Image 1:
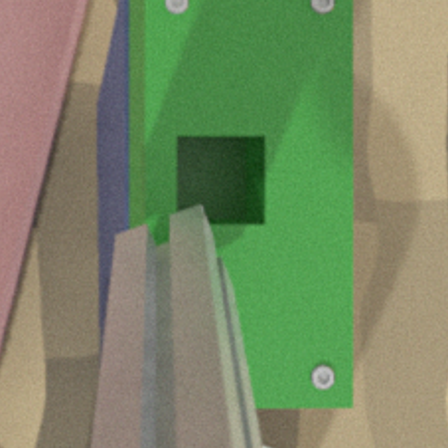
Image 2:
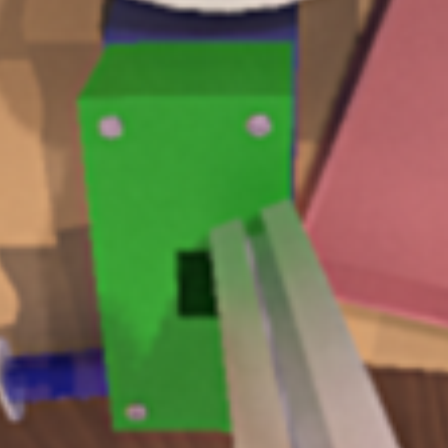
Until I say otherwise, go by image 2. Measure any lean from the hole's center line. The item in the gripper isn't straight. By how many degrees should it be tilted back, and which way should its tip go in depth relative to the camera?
13°, tip toward the camera
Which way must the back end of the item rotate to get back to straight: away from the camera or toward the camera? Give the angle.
Away from the camera, 13°
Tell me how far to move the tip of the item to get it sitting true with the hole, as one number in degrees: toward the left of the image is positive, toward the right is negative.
-5°
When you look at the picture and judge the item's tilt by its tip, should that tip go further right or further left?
The tip should go further right.
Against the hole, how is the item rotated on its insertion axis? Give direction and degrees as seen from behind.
Anticlockwise 22°
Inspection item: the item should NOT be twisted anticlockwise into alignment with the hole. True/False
True
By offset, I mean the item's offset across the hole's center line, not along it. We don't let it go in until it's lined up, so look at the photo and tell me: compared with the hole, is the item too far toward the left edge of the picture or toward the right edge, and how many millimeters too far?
Toward the right edge, 8 mm
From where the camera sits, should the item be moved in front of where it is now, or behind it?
behind
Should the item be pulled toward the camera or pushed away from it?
pushed
